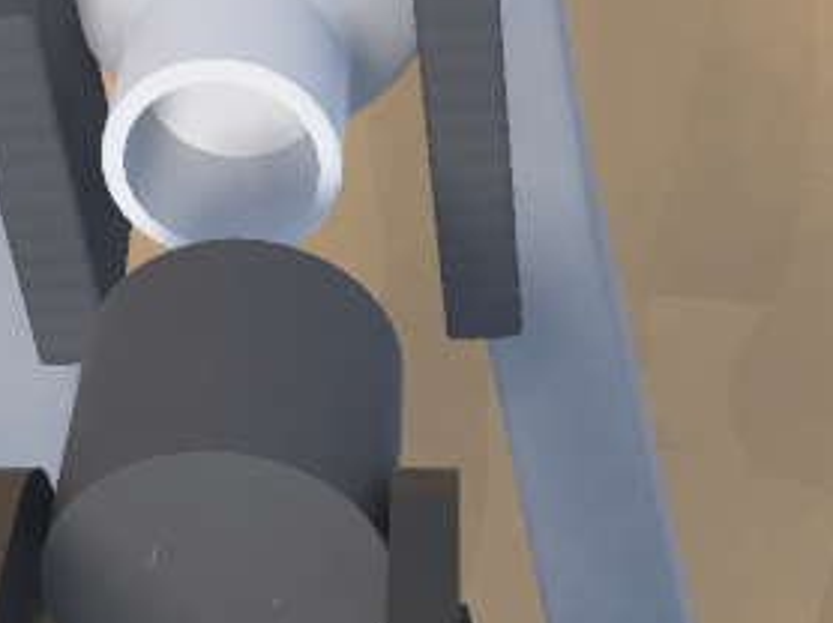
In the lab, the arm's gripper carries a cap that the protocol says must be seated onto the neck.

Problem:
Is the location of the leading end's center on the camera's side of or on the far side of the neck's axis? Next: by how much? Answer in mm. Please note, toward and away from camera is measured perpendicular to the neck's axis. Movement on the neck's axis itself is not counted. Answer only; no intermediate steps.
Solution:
Far side, 5.3 mm
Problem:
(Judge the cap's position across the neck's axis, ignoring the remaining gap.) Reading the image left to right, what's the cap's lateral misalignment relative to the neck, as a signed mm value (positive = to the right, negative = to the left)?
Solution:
+3.4 mm
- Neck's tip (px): (221,166)
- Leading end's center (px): (245,366)
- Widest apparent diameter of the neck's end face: 242 px
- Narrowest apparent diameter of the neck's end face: 200 px
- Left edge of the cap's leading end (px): (86,345)
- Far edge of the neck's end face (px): (209,263)
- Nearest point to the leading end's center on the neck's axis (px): (202,295)
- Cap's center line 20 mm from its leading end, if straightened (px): (220,570)
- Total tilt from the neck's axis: 0.0°
